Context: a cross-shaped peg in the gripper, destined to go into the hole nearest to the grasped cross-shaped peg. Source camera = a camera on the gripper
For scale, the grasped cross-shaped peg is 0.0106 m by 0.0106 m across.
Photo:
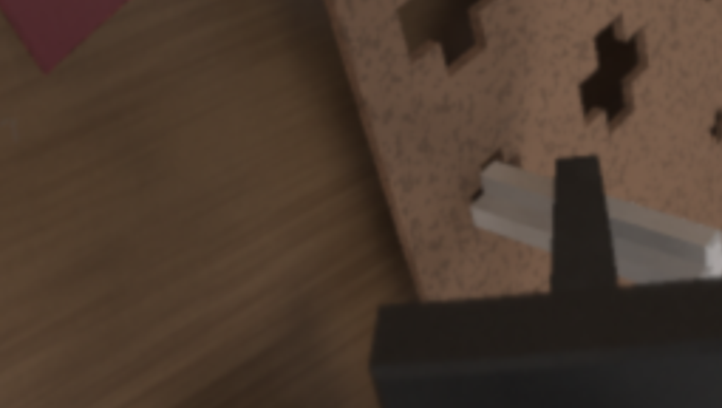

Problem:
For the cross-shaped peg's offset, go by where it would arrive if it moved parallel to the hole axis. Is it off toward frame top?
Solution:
No

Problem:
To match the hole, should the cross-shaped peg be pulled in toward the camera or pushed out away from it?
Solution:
Pushed out

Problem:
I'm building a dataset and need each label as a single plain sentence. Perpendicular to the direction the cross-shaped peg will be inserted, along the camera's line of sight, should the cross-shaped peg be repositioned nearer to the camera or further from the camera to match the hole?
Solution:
It should be repositioned further from the camera.
